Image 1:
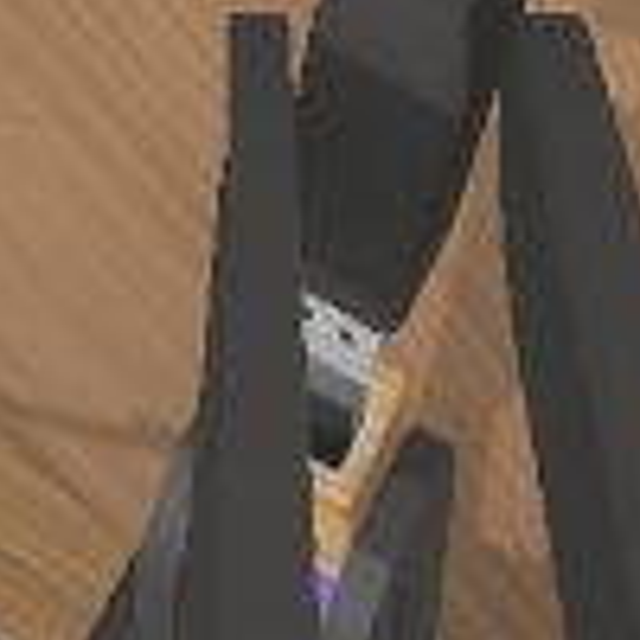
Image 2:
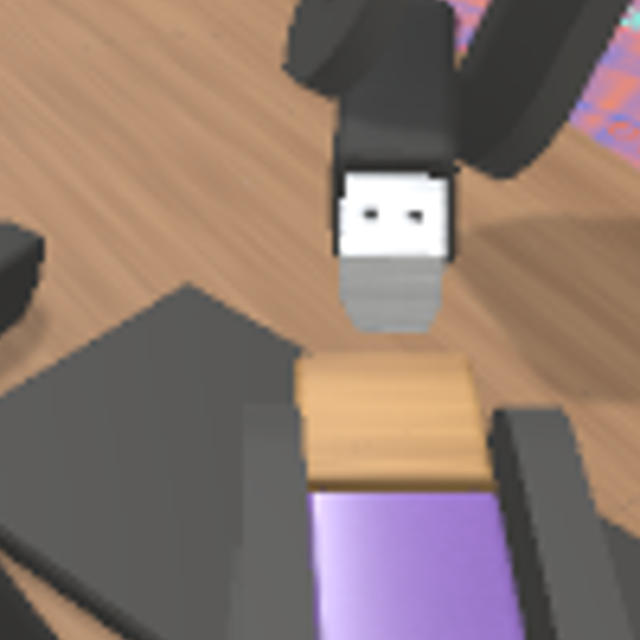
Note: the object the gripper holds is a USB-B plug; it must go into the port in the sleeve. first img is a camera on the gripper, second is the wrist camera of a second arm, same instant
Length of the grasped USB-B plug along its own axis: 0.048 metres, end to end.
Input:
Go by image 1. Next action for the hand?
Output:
Swing the USB-B plug's tail end 5° left and 2° farther from the camera, pivoting on its tip. Shift the USB-B plug 2 mm left and 1 mm farther from the camera. Then slide it straight in.
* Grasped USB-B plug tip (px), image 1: (339, 316)
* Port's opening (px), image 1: (312, 400)
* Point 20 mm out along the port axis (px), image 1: (317, 273)
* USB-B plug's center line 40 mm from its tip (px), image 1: (417, 22)
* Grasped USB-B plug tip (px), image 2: (391, 294)
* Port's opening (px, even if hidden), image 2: (380, 420)
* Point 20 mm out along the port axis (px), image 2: (362, 260)
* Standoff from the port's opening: 15 mm
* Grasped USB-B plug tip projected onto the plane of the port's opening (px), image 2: (408, 420)
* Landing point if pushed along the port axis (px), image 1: (333, 411)
